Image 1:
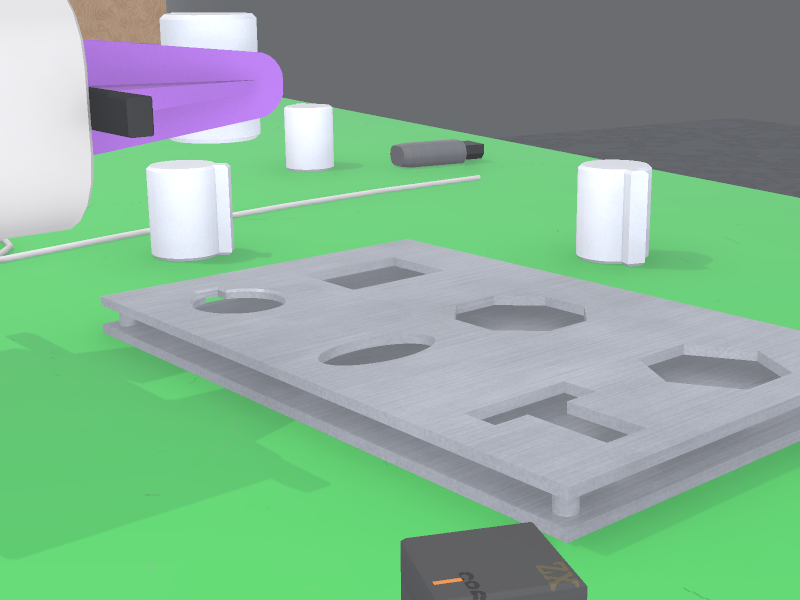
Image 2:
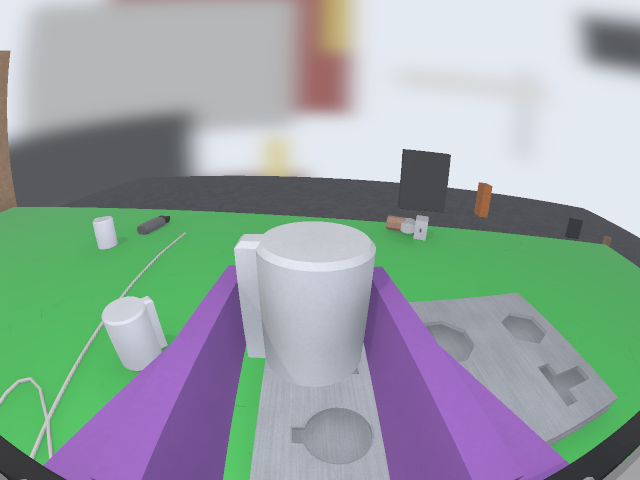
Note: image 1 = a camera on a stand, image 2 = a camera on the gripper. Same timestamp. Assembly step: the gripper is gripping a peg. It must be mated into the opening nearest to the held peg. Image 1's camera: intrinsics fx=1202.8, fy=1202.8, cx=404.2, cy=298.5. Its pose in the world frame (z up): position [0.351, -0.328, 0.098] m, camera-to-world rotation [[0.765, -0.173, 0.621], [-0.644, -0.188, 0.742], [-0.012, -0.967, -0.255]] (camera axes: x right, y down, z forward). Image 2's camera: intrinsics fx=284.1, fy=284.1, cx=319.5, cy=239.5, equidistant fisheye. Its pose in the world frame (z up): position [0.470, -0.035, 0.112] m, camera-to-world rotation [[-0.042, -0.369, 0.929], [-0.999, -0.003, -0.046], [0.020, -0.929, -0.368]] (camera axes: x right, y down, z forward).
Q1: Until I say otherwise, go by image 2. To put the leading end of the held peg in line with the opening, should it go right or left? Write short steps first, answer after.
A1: Leading end at (313, 353), opening at (338, 433)
Gap along the axis ≈ 45.1 mm
Pushed straight in, it lands at (312, 433)
Its miss has a component of 25.6 px left
Scale that way ≈ 2.65 px/mm
Offset = 25.6 / 2.65 = 9.7 mm
So: Right
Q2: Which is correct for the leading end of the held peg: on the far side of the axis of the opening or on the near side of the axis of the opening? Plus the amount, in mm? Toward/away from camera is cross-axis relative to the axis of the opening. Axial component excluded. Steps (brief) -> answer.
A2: Image 2: leading end at (313, 353), opening at (338, 433)
Image 1: leading end at (213, 137), opening at (239, 300)
Let g be the gap along the axis, d the offset away from image 2's camera, and s the offset to the right in image 2
s ≈ -9.7 mm
In image 2 it looks 21.0 mm out along the axis: 0.5 g + 0.87 d + 0.07 s = 21.0
In image 1 it looks 45.8 mm out along the axis: 0.97 g + 0.11 d - 0.23 s = 45.8
Solving: g = 45.0 mm, d = -1.0 mm
So: 1.0 mm to the near side
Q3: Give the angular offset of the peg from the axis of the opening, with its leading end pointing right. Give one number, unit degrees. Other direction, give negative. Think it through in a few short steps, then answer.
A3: Leading end at (313, 353)
30 mm back along its center line: (315, 254)
If it were straight, that would be at (314, 254)
The difference has a component of 1.3 px right
At about 4.53 px/mm, that's 1.3 / 4.53 = 0.3 mm
Its top leans asin(0.3 / 30) = 1° that way, so its leading end points left
So: -1
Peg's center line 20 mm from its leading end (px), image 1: (210, 65)
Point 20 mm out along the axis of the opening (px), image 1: (235, 231)
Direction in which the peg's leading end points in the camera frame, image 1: [0.01, 0.97, 0.26]
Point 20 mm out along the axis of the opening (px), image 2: (342, 404)
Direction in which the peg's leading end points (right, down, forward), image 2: [-0.03, 0.93, 0.37]
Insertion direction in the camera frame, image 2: [-0.02, 0.93, 0.37]
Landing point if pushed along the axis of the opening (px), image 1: (222, 294)
